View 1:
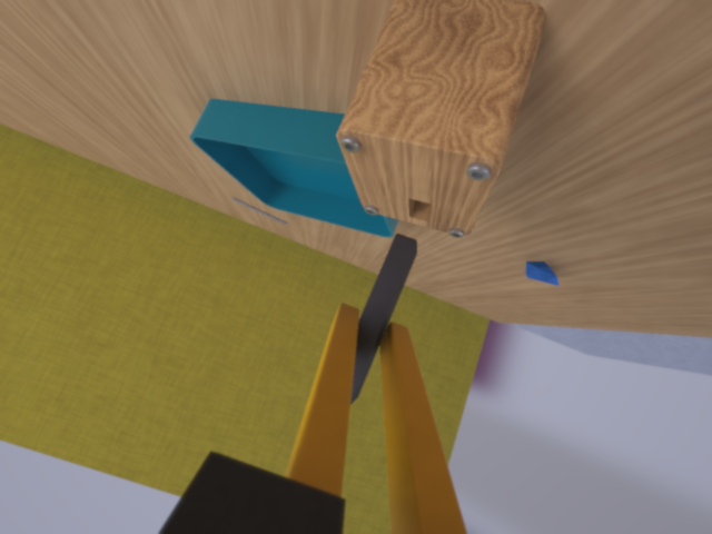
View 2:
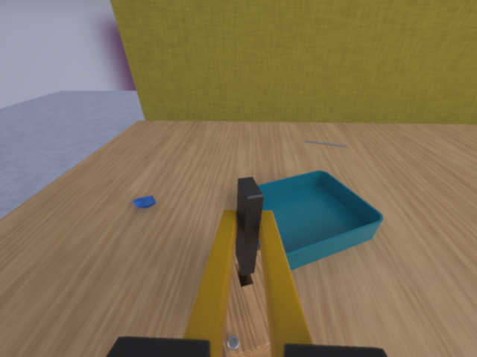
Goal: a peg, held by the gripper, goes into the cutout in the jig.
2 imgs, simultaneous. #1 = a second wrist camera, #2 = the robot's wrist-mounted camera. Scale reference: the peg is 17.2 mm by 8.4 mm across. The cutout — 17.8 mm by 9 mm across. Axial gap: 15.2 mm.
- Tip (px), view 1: (407, 243)
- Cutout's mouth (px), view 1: (419, 211)
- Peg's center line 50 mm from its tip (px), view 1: (357, 362)
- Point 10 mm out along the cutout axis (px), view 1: (411, 232)
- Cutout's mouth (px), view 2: (243, 273)
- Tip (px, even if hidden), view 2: (244, 263)
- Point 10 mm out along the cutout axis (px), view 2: (243, 265)
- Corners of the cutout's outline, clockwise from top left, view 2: (234, 264), (246, 261), (253, 283), (241, 287)
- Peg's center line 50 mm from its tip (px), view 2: (248, 207)
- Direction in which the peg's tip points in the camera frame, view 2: [-0.03, 0.83, 0.55]
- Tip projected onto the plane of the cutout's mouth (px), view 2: (244, 275)
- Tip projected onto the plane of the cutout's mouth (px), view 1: (419, 209)
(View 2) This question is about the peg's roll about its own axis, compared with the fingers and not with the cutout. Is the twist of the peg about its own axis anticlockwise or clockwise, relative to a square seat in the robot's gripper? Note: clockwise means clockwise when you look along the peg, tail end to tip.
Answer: Anticlockwise
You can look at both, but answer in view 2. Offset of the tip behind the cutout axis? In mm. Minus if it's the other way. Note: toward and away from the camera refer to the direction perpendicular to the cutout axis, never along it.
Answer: -1.6
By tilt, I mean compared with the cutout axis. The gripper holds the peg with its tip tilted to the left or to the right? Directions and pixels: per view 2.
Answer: The tip is tilted to the left.
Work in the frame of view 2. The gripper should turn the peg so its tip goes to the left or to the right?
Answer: So the tip goes to the right.
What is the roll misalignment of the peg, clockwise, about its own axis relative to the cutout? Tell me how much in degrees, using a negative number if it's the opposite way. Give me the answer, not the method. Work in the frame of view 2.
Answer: 0
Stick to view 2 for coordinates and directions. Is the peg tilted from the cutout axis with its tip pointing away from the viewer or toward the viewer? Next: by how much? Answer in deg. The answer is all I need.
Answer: Toward, 2°
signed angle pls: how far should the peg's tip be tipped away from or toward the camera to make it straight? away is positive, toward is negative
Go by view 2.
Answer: +2°
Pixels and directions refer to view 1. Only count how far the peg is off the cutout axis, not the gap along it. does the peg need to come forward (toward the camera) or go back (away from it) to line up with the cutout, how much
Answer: back, 1.6 mm
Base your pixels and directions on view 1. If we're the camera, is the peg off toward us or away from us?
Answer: toward us
